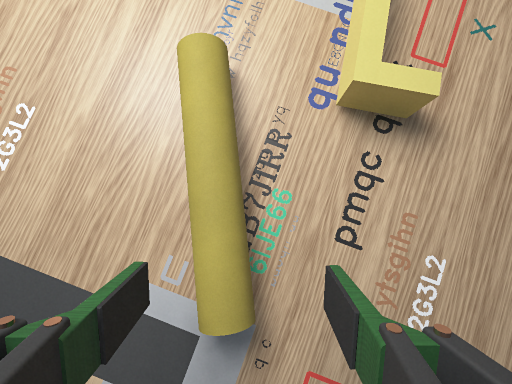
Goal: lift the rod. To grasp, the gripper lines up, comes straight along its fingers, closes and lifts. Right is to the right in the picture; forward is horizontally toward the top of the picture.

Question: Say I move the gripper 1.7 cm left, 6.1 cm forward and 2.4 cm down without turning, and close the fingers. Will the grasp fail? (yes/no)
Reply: no

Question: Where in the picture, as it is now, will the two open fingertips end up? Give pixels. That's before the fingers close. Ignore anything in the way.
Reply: [142, 177] and [284, 179]

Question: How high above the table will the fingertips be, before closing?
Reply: 2.2 cm
